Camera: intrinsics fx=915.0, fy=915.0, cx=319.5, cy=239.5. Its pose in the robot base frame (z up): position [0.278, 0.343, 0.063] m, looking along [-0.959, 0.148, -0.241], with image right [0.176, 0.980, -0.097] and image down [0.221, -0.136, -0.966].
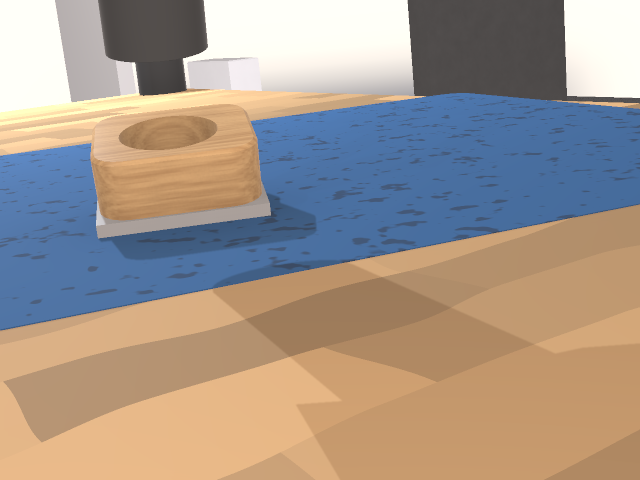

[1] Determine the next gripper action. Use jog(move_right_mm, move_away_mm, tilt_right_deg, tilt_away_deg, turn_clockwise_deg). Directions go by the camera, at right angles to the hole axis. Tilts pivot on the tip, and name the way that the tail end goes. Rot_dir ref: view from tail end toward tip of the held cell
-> jog(0.0, 0.0, -1, -1, 0)
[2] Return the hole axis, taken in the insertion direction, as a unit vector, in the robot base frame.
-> [-0.22, 0.00, -0.97]
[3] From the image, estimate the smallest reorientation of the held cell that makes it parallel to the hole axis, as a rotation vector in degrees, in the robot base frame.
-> [1, 1, 0]
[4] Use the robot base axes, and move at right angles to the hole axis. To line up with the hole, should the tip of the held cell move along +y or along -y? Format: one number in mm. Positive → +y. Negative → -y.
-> 0.0
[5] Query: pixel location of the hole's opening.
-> (168, 132)
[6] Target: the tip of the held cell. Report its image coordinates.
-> (157, 50)
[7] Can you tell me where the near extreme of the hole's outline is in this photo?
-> (170, 149)
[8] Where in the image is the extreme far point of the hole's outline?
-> (166, 116)
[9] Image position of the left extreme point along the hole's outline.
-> (118, 137)
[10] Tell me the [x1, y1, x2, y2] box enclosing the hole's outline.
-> [119, 115, 217, 150]
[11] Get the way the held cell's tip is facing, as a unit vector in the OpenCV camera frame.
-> [0.04, 0.90, 0.42]
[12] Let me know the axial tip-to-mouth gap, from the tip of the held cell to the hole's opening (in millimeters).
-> 28.0 mm
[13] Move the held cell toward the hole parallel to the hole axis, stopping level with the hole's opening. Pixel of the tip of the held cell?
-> (168, 132)
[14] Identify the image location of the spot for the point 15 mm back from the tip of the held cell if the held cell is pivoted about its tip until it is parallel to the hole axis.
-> (150, 4)
